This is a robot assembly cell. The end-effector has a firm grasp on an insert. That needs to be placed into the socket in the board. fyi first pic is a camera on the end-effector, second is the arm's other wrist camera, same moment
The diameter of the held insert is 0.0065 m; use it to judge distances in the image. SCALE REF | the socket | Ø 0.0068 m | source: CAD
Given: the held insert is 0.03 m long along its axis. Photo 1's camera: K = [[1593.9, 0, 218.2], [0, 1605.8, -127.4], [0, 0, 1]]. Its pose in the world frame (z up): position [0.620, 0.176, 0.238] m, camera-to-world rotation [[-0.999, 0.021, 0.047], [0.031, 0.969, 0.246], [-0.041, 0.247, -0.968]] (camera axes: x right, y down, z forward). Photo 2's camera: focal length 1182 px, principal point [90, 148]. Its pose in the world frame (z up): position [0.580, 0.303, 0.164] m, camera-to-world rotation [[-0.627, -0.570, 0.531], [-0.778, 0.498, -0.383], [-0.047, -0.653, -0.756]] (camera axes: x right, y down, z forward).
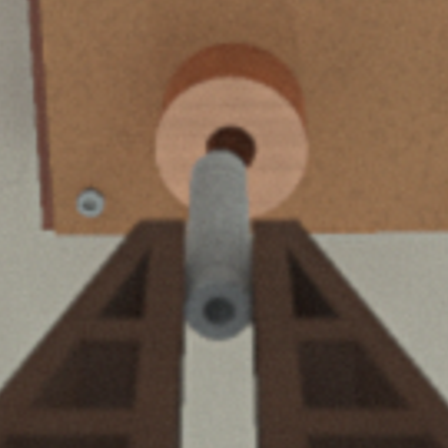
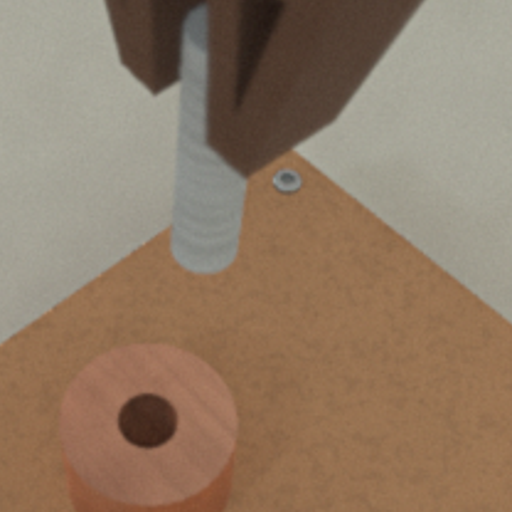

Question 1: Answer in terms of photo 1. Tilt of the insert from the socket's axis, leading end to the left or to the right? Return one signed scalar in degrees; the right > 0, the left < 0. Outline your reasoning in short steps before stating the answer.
Leading end at [218, 178]
20 mm back along its center line: [218, 262]
If it were straight, that would be at [210, 263]
The difference has a component of 7.8 px to the right
At about 9.8 px/mm, that's 7.8 / 9.8 = 0.8 mm
Its back end leans asin(0.8 / 20) = 2° that way, so its leading end points to the left
Answer: -2
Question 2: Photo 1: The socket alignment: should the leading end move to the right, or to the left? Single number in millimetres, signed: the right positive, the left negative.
1.2
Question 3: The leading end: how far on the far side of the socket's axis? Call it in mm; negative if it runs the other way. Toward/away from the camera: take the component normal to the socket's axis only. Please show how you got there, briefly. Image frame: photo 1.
Photo 1: leading end at [218, 178], socket at [230, 149]
Photo 2: leading end at [203, 245], socket at [147, 420]
Let g be the gap along the axis, d the offset away from photo 1's camera, and s the offset to the right in photo 1
s ≈ -1.2 mm
In photo 1 it looks 3.3 mm out along the axis: 0.41 g + 0.91 d + 0.01 s = 3.3
In photo 2 it looks 16.6 mm out along the axis: 0.47 g - 0.48 d - 0.74 s = 16.6
Solving: g = 25.4 mm, d = -7.8 mm
Answer: -7.8
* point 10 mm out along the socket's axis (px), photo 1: [228, 182]
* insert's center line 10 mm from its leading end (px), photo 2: [210, 183]
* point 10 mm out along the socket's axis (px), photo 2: [146, 374]
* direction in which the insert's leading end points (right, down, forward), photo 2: [0.02, 0.63, 0.78]
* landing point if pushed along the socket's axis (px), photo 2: [198, 377]
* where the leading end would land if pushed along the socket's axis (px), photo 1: [226, 92]
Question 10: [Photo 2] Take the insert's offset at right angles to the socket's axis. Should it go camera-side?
Yes.
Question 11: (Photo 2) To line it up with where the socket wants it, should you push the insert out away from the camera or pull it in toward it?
Pull in
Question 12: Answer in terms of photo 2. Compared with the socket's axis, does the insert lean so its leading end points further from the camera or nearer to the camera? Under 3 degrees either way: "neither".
neither
